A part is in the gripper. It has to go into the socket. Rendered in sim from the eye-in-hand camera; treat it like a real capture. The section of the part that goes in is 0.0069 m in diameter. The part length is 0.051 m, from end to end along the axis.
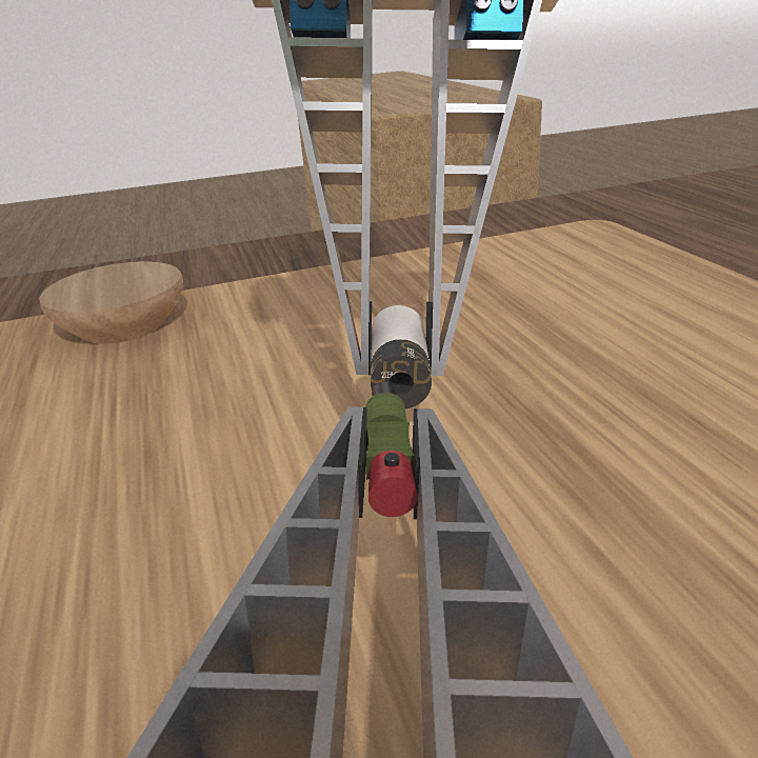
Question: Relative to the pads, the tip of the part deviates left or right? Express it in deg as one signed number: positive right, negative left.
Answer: -4
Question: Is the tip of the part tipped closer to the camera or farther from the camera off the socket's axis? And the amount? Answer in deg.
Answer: 1° farther
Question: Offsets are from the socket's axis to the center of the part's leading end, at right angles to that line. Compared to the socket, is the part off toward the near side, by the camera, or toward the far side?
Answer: Toward the near side, 5.3 mm.
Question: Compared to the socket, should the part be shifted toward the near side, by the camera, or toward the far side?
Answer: Toward the far side, 5.3 mm.
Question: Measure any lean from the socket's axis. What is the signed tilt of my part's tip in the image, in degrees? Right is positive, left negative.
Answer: -2°
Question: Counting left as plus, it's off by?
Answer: 5.5 mm
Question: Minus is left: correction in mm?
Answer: 5.5 mm
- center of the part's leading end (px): (383, 391)
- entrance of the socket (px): (401, 383)
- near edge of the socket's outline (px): (400, 372)
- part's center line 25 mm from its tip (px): (387, 436)
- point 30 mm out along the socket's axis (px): (404, 435)
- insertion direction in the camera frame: [0.00, -0.48, 0.88]
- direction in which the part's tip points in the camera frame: [-0.04, -0.46, 0.89]
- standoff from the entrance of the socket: 14.2 mm
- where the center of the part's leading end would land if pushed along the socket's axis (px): (383, 369)
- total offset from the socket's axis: 7.7 mm
